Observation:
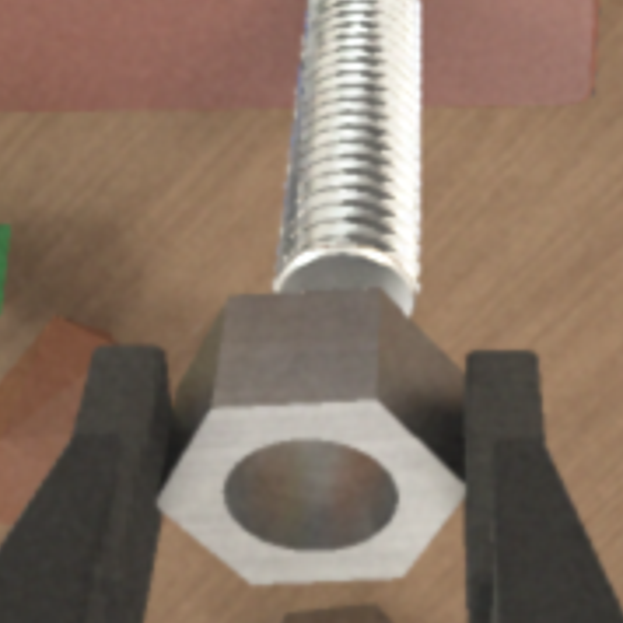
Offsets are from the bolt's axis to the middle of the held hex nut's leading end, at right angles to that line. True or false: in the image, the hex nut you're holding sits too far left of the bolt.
True

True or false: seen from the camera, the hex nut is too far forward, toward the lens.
False
